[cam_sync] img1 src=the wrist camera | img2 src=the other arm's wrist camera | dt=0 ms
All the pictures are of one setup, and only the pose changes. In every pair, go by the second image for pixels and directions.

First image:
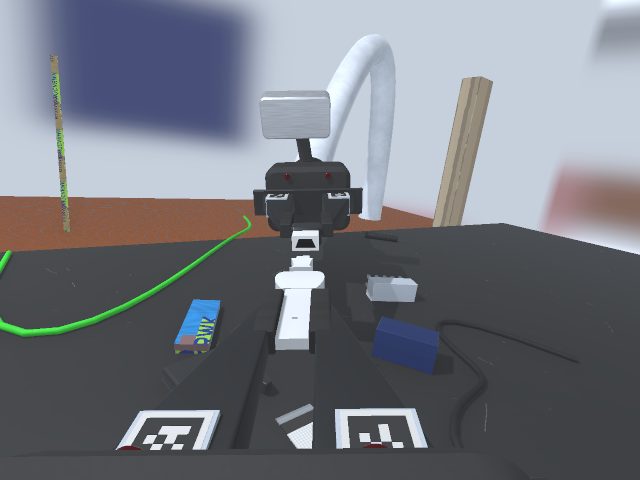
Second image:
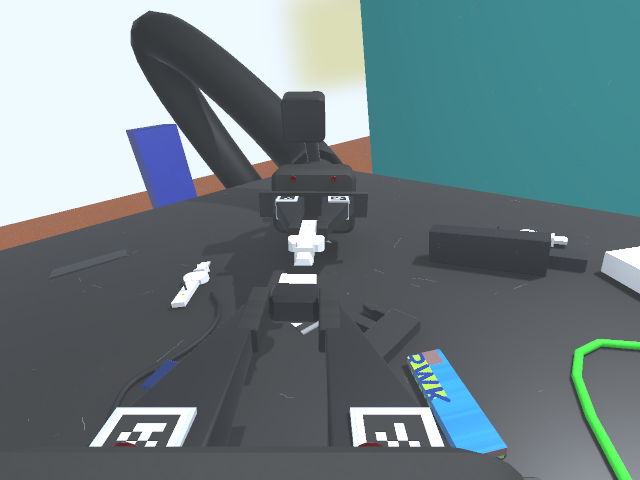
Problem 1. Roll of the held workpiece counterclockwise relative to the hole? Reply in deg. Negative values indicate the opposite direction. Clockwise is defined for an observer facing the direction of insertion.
0

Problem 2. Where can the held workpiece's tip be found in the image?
(302, 262)

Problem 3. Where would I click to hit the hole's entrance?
(298, 283)

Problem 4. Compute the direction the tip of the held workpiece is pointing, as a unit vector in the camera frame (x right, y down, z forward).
[-0.02, 0.33, -0.94]

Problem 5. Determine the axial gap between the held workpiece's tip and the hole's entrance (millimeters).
23.3

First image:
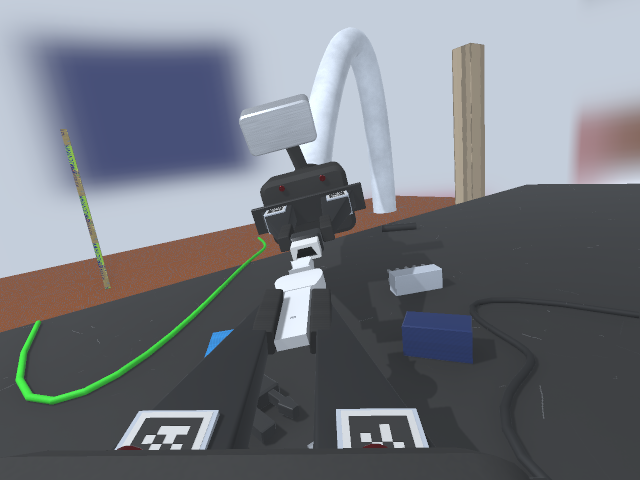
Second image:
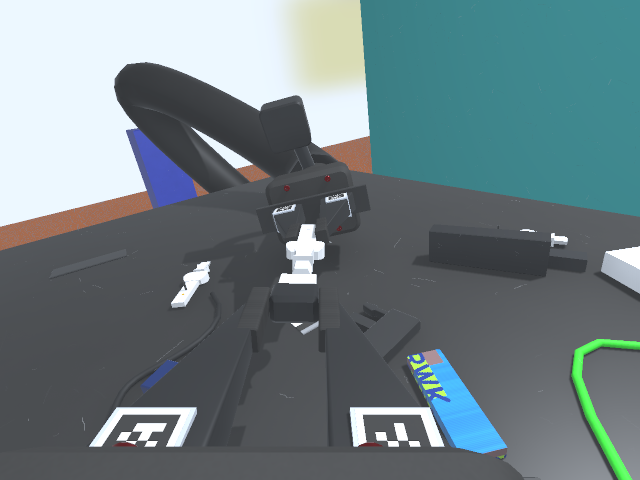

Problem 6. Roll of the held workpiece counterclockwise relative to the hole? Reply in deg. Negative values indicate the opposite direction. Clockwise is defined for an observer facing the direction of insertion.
0

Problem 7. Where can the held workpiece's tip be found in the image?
(301, 271)

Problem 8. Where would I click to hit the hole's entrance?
(298, 283)

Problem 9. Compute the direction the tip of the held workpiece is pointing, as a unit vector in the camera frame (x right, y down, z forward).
[-0.03, 0.33, -0.94]

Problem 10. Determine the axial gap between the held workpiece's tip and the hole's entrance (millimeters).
11.7

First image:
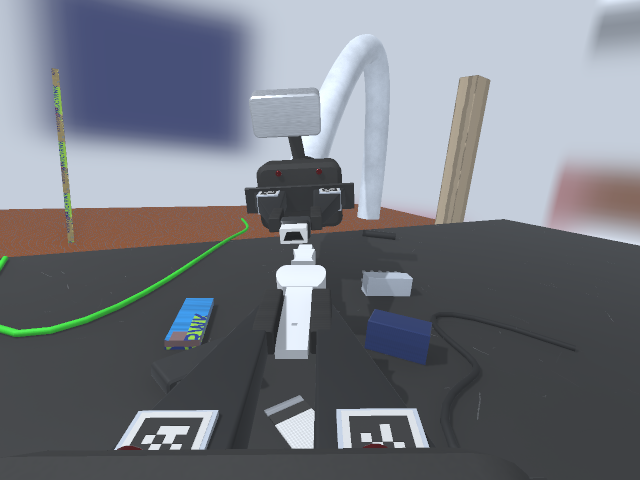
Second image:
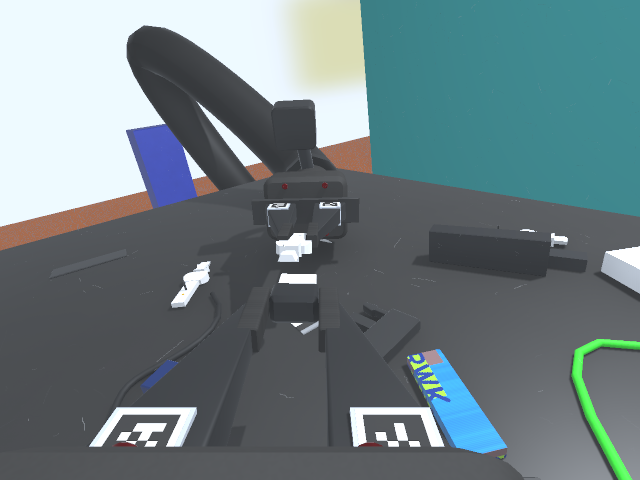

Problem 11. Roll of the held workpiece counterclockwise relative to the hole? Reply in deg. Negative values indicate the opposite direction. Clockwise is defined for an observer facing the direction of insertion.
-2

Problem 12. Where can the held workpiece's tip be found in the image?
(286, 257)

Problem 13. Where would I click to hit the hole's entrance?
(298, 283)

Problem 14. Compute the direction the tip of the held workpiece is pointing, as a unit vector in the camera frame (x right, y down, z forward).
[-0.06, 0.17, -0.98]

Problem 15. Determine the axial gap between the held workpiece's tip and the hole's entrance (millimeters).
24.8
